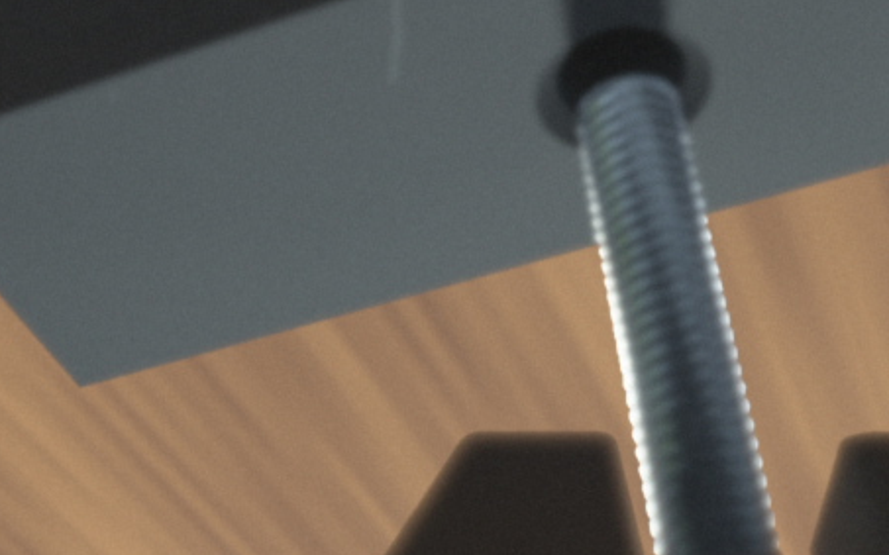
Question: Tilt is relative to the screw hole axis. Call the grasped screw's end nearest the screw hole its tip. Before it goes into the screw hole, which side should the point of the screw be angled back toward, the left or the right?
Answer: It should be angled back toward the right.
